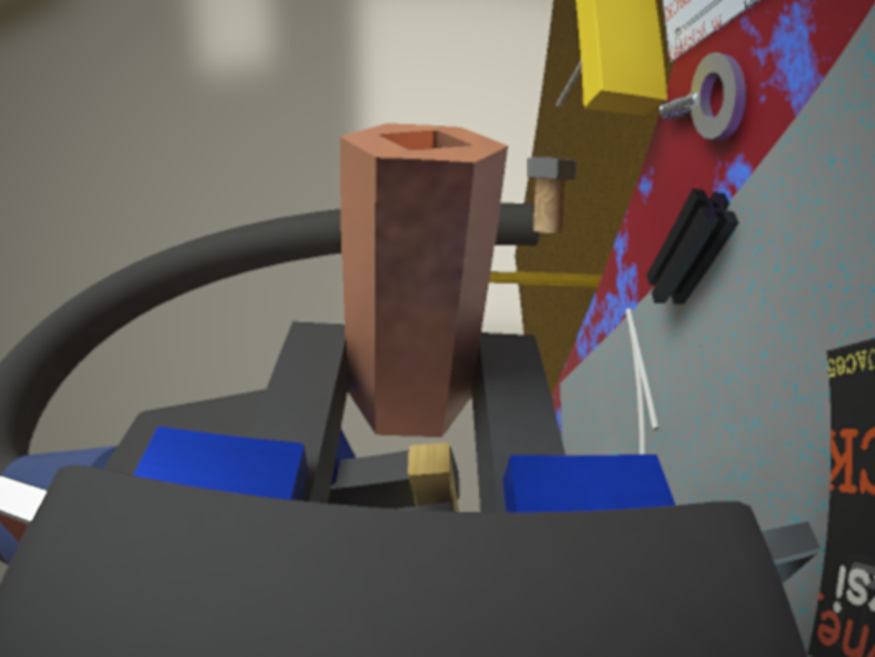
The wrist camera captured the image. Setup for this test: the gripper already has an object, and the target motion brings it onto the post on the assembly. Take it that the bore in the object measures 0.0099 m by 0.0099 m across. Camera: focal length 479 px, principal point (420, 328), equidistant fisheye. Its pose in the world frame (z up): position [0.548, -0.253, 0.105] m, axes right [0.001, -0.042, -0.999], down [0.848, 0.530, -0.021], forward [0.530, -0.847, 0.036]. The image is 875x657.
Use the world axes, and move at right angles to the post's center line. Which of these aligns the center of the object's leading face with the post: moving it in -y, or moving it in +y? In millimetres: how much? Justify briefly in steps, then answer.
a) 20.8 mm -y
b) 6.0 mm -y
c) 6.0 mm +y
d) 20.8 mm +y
Move right ≈ 1.3 mm, along [-0.14, -0.18, -0.97]
Move away from the camera ≈ 5.9 mm, along [0.03, -0.98, 0.18]
y: 1.3 × -0.18 + 5.9 × -0.98 = -6.0 mm
Final answer: b
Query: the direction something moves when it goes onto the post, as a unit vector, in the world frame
[0.99, 0.00, -0.15]
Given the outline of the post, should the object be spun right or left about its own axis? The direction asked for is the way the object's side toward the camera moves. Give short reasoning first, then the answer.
Across its leading end, its midline runs from (361, 414) to (453, 381)
Matched to the post, that would run from (356, 394) to (462, 400)
So it's rolled about 31° right
Final answer: left
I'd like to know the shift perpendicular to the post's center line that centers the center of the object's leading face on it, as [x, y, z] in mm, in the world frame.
[0.0, -6.1, -0.2]
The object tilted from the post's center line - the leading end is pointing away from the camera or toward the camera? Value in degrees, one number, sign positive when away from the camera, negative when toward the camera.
6
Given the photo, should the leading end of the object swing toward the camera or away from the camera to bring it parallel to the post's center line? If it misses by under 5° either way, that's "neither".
toward
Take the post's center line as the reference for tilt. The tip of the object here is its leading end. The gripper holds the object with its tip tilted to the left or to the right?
The tip is tilted to the left.
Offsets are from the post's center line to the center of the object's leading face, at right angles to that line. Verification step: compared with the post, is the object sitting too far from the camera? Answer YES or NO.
NO
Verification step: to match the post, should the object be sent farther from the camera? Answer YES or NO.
YES
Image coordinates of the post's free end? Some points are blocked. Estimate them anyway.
(428, 458)
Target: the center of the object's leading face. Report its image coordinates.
(409, 397)
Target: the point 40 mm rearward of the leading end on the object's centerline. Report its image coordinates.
(421, 197)
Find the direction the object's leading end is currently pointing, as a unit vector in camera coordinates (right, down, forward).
[-0.05, 0.81, 0.59]
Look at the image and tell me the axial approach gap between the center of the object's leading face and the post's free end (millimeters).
24.0 mm
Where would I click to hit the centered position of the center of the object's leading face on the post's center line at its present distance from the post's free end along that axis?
(412, 378)
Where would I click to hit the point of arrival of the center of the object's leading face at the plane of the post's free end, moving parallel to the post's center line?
(427, 478)
